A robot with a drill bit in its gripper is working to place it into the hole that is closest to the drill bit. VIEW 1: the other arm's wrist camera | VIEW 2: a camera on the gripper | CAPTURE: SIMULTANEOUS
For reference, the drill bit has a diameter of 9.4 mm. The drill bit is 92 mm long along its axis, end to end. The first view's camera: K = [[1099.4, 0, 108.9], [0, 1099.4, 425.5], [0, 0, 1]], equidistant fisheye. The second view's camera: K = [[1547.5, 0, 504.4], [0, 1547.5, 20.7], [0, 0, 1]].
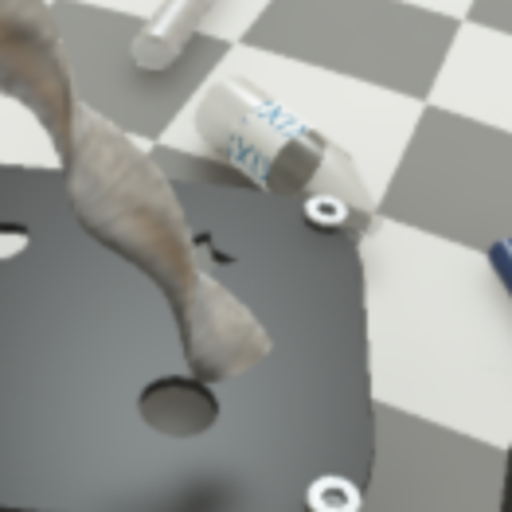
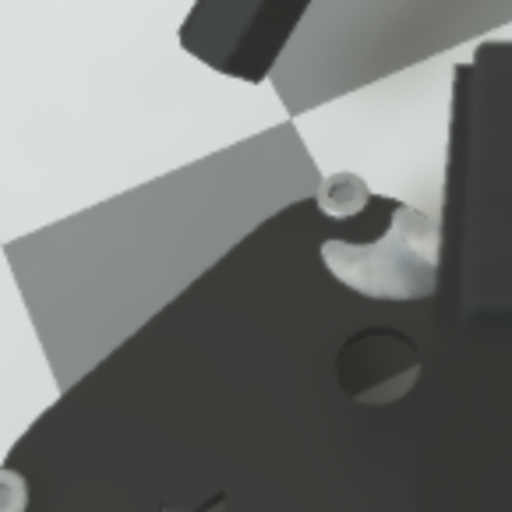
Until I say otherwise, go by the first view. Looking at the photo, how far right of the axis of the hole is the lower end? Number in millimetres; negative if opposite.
5.5

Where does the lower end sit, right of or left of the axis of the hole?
Right

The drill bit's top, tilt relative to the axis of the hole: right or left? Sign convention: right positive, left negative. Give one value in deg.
-32

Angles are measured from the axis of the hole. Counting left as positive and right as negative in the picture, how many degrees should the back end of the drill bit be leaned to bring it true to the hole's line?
-32°

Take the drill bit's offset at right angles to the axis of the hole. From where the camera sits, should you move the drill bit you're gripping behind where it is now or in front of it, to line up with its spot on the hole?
Behind
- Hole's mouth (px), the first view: (178, 405)
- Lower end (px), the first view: (233, 362)
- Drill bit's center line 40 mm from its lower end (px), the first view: (42, 87)
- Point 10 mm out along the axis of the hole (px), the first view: (186, 349)
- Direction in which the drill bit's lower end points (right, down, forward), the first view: [0.50, 0.58, 0.64]
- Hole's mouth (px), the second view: (377, 364)
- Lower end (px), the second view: (356, 269)
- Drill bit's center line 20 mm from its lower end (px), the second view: (419, 249)
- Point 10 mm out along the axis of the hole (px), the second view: (371, 325)
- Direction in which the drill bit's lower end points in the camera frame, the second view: [-0.40, 0.24, 0.88]
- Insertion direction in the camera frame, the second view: [0.00, 0.61, 0.79]
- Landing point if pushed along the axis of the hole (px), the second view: (363, 318)
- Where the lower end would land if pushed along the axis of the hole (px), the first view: (221, 430)
